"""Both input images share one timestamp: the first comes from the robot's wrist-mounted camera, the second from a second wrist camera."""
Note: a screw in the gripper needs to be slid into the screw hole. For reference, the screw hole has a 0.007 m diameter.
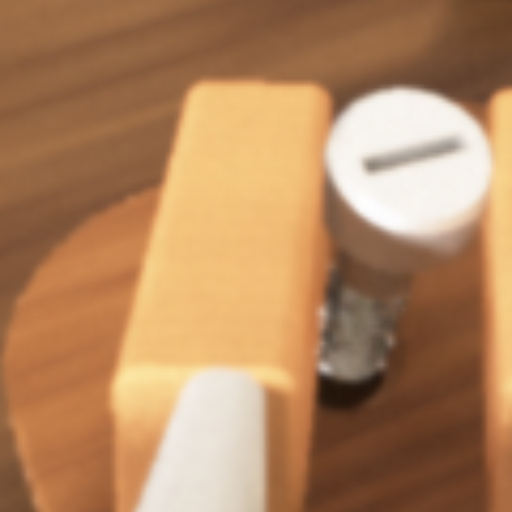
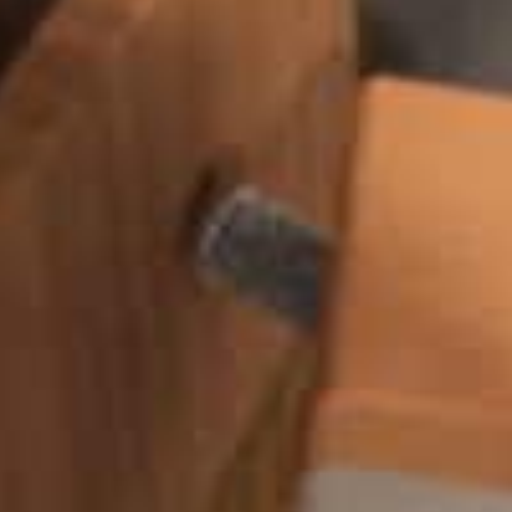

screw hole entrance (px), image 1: [340, 357]
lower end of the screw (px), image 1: [346, 345]
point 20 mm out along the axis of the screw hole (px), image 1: [339, 184]
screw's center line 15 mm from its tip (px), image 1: [389, 227]
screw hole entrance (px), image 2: [207, 222]
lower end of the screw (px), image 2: [221, 229]
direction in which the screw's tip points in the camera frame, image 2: [-0.87, -0.46, 0.19]
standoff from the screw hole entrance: 0.7 mm
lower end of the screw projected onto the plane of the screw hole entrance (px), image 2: [210, 225]
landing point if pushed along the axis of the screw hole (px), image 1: [346, 351]

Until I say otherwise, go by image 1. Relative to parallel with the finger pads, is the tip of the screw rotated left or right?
left

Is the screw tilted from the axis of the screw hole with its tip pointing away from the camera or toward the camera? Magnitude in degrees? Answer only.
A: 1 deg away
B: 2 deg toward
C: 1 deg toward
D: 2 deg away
D

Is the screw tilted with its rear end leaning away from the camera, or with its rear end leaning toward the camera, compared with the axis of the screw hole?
toward

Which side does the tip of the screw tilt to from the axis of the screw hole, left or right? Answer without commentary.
left

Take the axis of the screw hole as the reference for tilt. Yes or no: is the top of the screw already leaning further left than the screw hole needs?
no
